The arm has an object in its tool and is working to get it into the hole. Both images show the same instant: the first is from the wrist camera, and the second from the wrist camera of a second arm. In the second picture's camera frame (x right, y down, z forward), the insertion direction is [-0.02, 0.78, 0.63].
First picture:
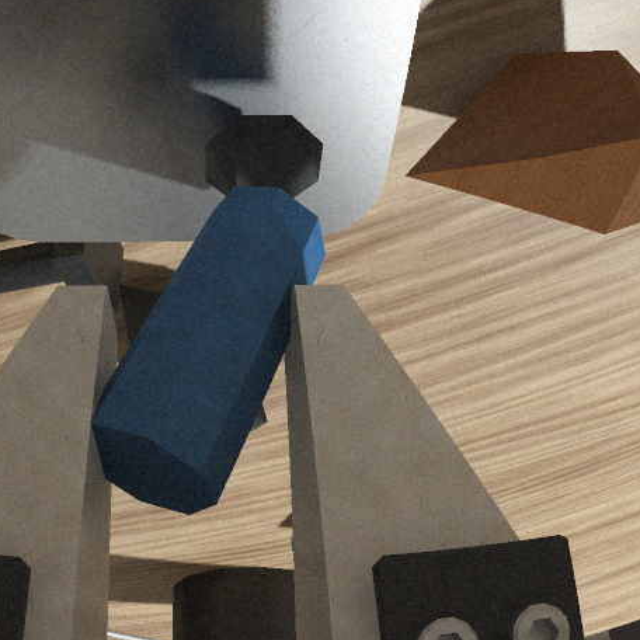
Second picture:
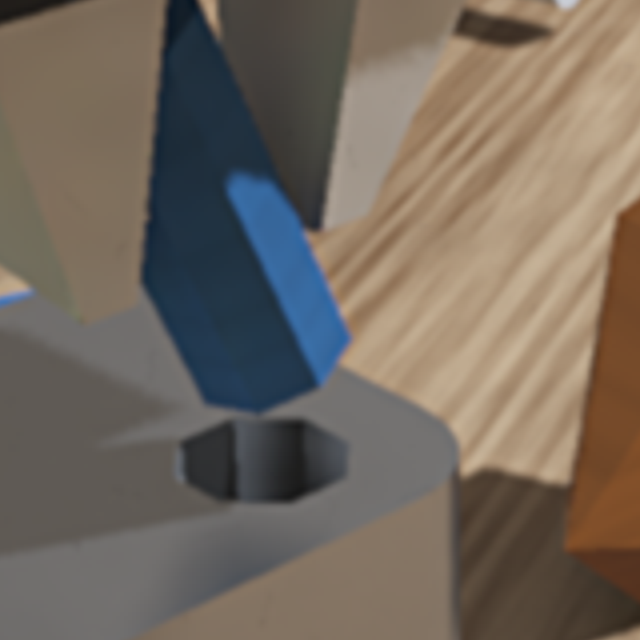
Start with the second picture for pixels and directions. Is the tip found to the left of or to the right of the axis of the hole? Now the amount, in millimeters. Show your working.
Tip at [270, 352], hole at [262, 459]
Gap along the axis ≈ 11.9 mm
Pushed straight in, it lands at [276, 467]
Its miss has a component of 13.1 px to the right
Scale that way ≈ 10.7 px/mm
Offset = 13.1 / 10.7 = 1.2 mm
So: right, 1.2 mm

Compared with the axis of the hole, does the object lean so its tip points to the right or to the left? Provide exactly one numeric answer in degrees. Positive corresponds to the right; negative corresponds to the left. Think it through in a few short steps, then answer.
Tip at [270, 352]
20 mm back along its center line: [188, 183]
If it were straight, that would be at [260, 140]
The difference has a component of 73.5 px to the left
At about 11.81 px/mm, that's 73.5 / 11.81 = 6.2 mm
Its rear end leans asin(6.2 / 20) = 18° that way, so its tip points to the right
So: +18

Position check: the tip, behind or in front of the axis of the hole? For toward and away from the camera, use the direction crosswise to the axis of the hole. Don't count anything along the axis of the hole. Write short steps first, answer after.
The second picture: tip at [270, 352], hole at [262, 459]
The first picture: tip at [268, 232], hole at [263, 162]
Let g be the gap along the axis, d the offset away from the second picture's camera, and s the offset to the right in the second picture
s ≈ 1.2 mm
In the second picture it looks 9.5 mm out along the axis: 0.87 g + 0.49 d = 9.5
In the first picture it looks 9.0 mm out along the axis: 0.63 g - 0.52 d + 0.58 s = 9.0
Solving: g = 11.8 mm, d = -1.6 mm
So: in front

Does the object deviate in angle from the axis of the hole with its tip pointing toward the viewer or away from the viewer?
away

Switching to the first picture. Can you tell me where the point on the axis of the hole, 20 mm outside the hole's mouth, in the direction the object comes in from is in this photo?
[275, 268]

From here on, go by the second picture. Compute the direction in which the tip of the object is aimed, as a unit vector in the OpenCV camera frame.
[0.27, 0.55, 0.79]

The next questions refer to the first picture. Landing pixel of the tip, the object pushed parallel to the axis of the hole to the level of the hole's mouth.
[262, 173]
